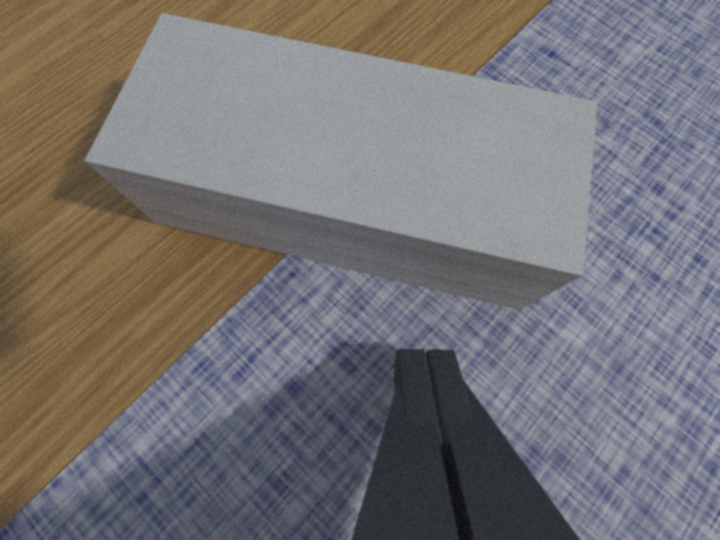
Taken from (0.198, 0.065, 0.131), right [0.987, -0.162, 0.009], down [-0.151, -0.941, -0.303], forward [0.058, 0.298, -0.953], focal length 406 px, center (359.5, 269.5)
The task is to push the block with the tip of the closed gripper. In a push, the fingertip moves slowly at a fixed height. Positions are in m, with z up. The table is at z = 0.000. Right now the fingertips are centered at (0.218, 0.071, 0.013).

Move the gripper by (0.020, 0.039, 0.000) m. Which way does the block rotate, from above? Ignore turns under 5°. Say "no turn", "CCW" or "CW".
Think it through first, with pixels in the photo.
The push goes from (423, 364) to (459, 229).
In the photo, it goes mostly up.
The center of mass is at (350, 169). Projected to the push's height, it's at (350, 180).
The push's line passes right of the center of mass.
Pushing up, right of the center of mass, turns it counterclockwise.
Answer: CCW

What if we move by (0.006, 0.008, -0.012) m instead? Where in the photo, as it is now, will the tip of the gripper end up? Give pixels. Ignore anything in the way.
(431, 340)

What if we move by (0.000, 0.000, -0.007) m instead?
(419, 366)

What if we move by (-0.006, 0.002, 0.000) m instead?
(400, 360)
